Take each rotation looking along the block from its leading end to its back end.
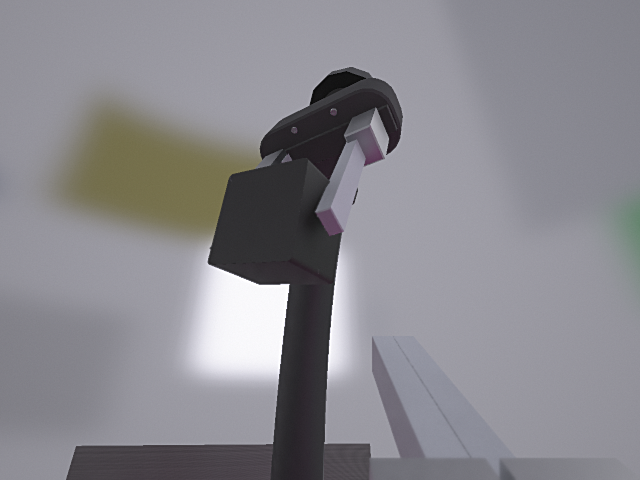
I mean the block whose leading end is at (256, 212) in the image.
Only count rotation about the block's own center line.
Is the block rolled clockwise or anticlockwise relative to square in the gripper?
Clockwise

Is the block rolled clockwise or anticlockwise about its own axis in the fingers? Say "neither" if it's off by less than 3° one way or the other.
Clockwise
